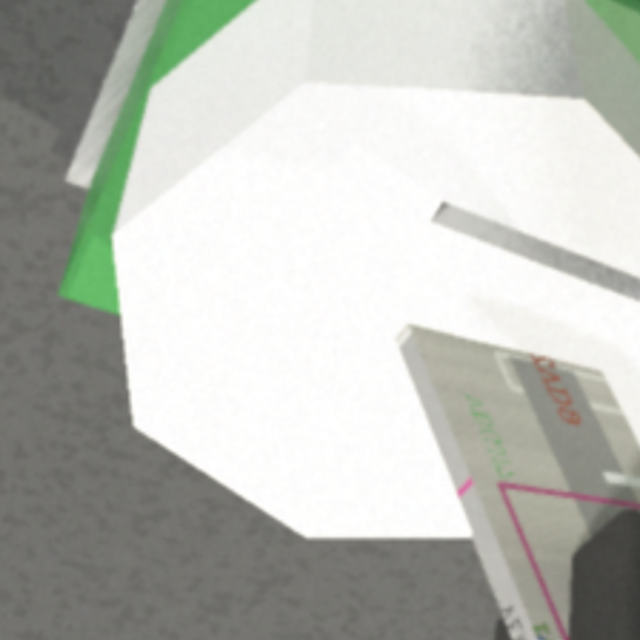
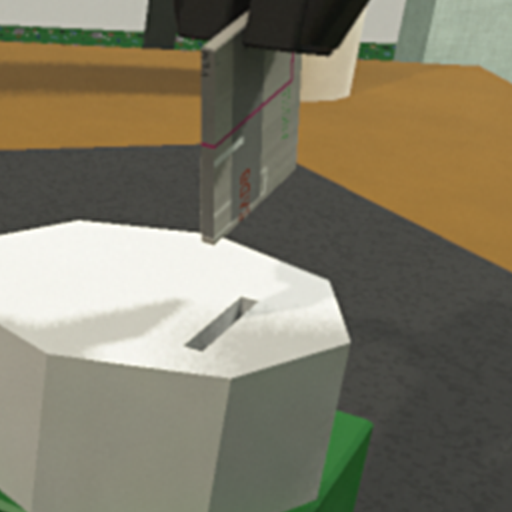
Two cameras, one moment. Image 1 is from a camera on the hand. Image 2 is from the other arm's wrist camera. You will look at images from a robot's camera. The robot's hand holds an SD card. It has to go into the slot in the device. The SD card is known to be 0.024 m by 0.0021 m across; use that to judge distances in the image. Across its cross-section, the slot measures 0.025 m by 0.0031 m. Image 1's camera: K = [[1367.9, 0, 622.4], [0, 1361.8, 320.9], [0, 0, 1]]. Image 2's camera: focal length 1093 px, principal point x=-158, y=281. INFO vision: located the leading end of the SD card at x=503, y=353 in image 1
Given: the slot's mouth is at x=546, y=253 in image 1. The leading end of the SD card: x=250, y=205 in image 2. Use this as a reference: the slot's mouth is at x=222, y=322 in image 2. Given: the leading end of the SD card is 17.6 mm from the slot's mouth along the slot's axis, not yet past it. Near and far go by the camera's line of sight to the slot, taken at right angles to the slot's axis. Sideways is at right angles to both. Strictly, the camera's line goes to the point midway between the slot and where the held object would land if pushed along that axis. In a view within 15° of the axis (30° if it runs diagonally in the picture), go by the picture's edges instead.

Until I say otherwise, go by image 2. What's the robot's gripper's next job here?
Tilt the SD card's back end 6° to the right and 18° away from the viewer, pivoting on its leading end. Twist it 9° anticlockwise, as seen from its back end. Shift the SD card 0.0011 m to the left and 0.0057 m toward the viewer. Then slide it straight in.
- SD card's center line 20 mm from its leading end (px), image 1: x=585, y=531
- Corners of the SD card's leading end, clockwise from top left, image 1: x=406, y=319, x=601, y=369, x=588, y=382, x=392, y=335
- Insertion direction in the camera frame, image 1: [-0.13, -0.64, 0.76]
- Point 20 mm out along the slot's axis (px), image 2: x=243, y=199
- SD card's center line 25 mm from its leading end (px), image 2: x=254, y=57
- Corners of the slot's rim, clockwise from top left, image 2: x=182, y=346, x=241, y=296, x=259, y=300, x=202, y=352
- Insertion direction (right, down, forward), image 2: [-0.02, 0.92, 0.38]
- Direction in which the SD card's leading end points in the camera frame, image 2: [0.20, 0.79, 0.58]
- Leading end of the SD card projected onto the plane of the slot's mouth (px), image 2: x=232, y=309
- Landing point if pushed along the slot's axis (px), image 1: x=492, y=238
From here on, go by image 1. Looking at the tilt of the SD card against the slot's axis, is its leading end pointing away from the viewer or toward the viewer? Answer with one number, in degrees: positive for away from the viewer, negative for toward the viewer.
-12
